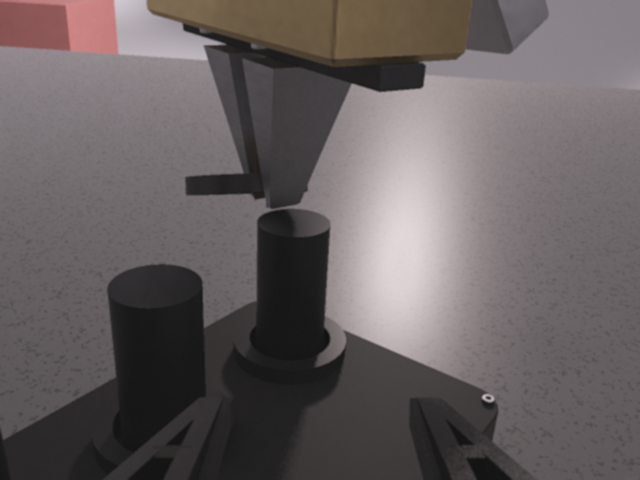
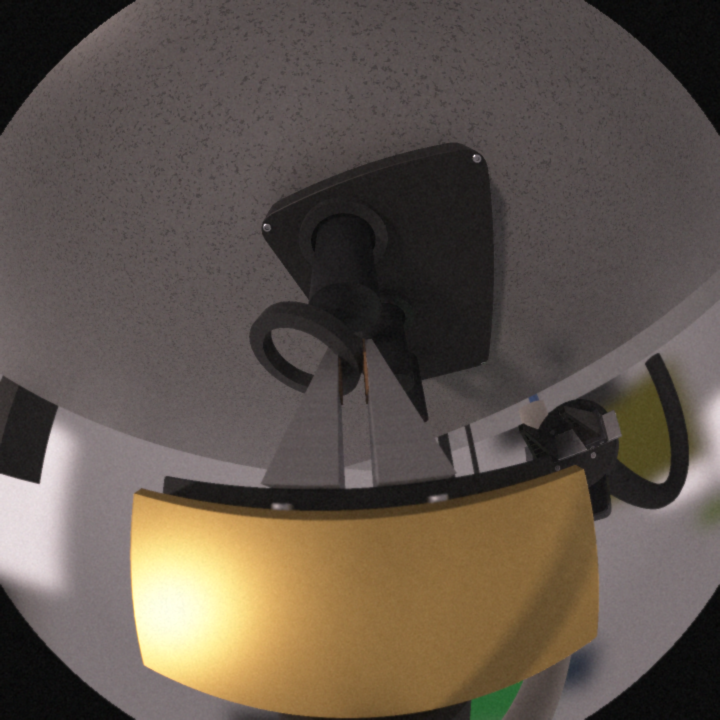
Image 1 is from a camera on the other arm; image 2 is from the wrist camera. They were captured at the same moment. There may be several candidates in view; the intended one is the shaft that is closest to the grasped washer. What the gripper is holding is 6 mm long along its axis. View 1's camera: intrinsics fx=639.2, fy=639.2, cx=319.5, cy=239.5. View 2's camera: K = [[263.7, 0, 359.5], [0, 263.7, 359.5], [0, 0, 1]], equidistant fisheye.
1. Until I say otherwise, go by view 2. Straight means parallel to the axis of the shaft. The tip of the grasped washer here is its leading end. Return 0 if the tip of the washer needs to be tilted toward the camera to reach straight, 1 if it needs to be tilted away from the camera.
0
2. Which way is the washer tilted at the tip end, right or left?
Right
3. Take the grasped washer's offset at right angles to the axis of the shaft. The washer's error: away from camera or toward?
Away from the camera.
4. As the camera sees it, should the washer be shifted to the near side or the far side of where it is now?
the near side
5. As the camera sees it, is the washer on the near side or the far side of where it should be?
the far side
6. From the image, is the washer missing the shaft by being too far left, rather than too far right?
Yes
